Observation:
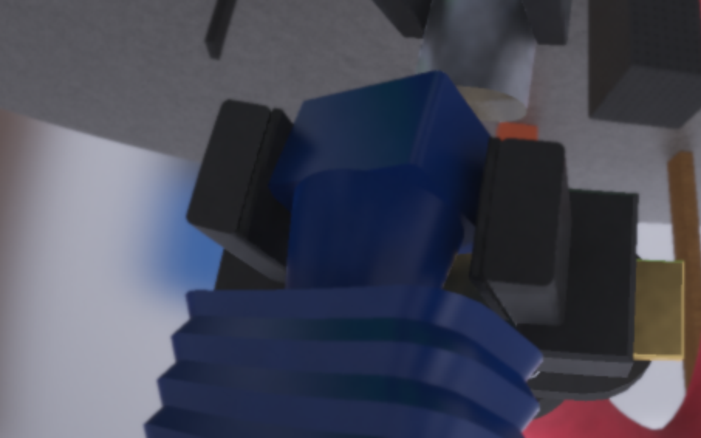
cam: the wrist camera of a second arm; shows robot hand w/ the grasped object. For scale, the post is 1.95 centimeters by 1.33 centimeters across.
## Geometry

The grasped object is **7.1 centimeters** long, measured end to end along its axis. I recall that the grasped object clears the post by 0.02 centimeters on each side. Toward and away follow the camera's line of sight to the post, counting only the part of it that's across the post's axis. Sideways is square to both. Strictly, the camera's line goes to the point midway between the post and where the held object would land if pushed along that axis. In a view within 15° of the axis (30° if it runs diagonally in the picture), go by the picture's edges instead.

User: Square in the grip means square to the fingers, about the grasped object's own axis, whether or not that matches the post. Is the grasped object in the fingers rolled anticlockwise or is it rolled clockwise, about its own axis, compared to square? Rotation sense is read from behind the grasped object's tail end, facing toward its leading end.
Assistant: anticlockwise
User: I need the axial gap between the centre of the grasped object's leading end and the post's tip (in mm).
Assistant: 8.8
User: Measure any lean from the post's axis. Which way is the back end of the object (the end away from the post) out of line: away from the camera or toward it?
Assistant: Toward it
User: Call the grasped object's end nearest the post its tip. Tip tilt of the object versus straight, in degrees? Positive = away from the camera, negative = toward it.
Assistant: +18°
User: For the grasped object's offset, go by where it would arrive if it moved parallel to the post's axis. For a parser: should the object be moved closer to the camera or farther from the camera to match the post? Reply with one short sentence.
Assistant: It should be moved farther from the camera.
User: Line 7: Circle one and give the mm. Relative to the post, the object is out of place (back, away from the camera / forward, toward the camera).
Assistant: Forward, toward the camera, 5.1 mm
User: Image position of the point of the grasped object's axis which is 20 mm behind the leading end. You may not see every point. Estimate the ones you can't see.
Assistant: (370, 244)
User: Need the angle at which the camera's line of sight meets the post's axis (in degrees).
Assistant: 68
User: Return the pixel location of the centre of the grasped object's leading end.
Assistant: (402, 131)
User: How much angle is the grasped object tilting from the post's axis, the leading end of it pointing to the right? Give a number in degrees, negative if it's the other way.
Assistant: 4
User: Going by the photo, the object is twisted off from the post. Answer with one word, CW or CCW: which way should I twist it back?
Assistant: CW
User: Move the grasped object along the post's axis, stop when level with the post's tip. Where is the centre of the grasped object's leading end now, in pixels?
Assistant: (413, 78)
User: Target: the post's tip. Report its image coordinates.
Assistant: (468, 103)
